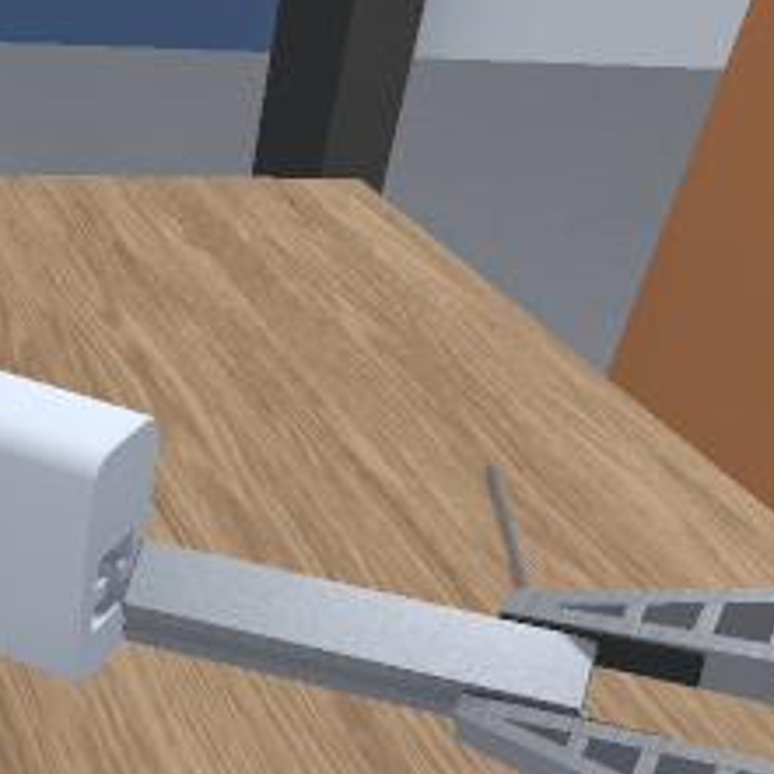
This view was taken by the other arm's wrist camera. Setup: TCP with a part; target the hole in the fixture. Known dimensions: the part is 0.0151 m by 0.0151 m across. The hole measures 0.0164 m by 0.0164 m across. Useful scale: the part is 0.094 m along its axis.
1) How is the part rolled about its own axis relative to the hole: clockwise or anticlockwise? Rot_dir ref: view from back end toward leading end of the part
Anticlockwise
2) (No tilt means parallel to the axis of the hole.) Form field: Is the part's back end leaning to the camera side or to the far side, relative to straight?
The back end leans 9° to the far side.
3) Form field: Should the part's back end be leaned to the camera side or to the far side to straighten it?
The back end should be leaned 9° to the camera side.
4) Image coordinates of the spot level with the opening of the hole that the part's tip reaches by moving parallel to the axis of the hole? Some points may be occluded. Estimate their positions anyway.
[111, 583]
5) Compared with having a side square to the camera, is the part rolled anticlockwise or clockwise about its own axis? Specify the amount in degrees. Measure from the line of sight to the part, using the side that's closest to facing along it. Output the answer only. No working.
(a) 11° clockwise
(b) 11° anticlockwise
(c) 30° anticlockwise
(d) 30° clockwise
d
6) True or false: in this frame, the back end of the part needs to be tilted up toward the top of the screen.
False
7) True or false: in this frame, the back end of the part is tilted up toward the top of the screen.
True
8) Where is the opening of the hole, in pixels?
[113, 581]
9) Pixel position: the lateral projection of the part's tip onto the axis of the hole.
[133, 588]
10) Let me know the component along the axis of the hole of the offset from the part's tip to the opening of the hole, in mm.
4.8 mm
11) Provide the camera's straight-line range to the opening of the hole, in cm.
27.4 cm
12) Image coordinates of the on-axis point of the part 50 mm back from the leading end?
[365, 644]
